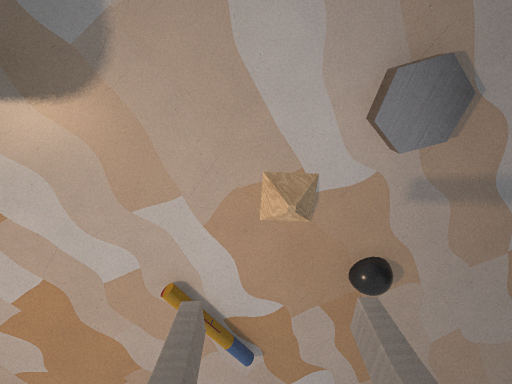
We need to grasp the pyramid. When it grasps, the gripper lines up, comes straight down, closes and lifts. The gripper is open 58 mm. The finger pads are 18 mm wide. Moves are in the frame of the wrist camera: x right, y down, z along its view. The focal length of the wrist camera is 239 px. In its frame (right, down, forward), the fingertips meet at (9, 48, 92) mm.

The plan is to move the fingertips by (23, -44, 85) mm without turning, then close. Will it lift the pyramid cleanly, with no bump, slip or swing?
No

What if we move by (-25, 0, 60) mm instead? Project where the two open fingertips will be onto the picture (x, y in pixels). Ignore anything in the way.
(185, 267) and (276, 265)

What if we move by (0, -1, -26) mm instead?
(183, 363) and (391, 357)
